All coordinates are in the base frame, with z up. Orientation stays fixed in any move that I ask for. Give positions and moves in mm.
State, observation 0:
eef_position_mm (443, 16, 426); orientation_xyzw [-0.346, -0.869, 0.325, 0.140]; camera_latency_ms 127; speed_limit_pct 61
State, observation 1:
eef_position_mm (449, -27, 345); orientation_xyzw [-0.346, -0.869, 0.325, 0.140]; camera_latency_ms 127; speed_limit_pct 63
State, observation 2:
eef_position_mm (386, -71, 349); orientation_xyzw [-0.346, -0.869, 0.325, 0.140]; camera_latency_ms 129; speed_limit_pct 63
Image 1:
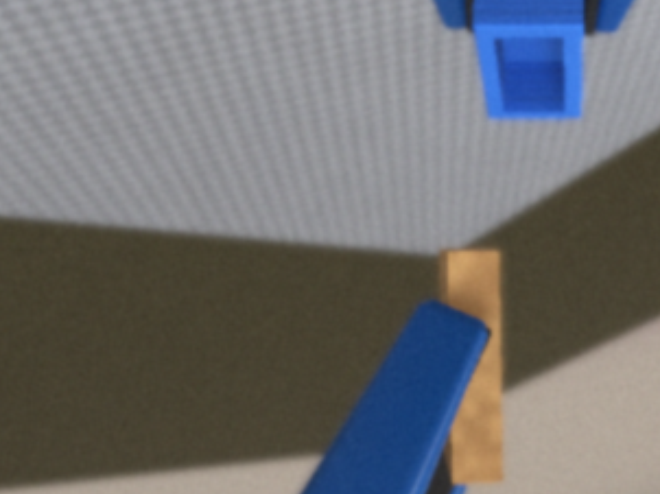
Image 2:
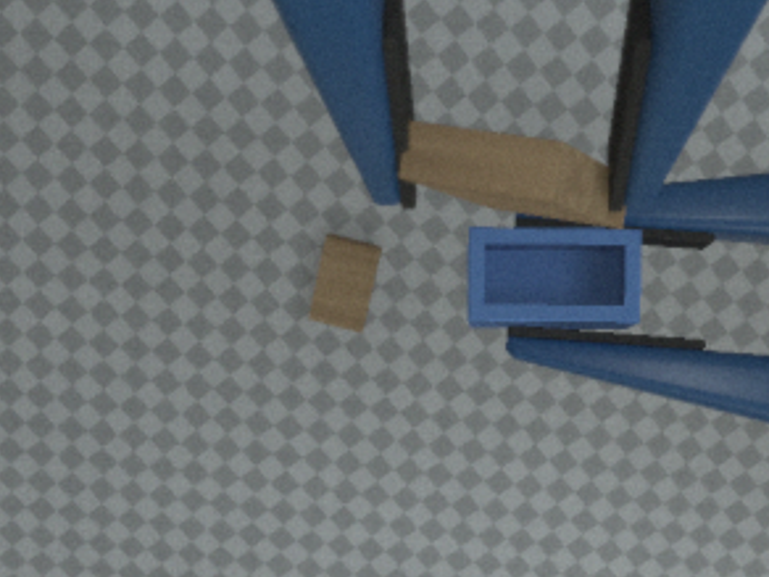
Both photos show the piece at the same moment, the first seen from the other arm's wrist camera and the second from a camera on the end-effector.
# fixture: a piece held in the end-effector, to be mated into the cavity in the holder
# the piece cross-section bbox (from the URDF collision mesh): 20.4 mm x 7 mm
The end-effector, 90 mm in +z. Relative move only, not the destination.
(0, 0, 90)
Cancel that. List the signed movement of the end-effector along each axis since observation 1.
(-63, -44, 4)
